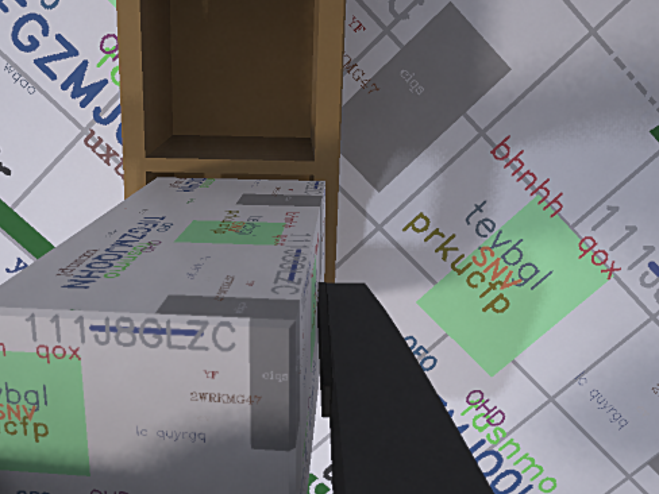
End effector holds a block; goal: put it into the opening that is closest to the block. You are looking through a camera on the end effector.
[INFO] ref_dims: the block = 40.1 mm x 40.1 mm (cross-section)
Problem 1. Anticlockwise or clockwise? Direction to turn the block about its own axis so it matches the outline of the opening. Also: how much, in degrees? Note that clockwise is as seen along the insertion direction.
Clockwise, 1.2°
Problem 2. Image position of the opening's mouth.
[230, 253]
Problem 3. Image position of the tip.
[242, 258]
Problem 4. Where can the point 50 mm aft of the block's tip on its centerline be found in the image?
[188, 362]
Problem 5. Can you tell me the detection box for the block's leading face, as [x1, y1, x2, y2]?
[161, 179, 322, 335]
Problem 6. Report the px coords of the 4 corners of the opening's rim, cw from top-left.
[145, 171], [314, 175], [309, 329], [150, 326]
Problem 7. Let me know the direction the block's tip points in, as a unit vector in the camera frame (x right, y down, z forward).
[0.10, -0.22, 0.97]
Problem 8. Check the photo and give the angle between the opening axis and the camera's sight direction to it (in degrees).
20.9°
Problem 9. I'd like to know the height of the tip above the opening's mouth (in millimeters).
3.7 mm
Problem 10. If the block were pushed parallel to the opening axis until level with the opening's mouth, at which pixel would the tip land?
[243, 253]
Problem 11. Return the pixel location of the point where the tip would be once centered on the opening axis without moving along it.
[228, 258]
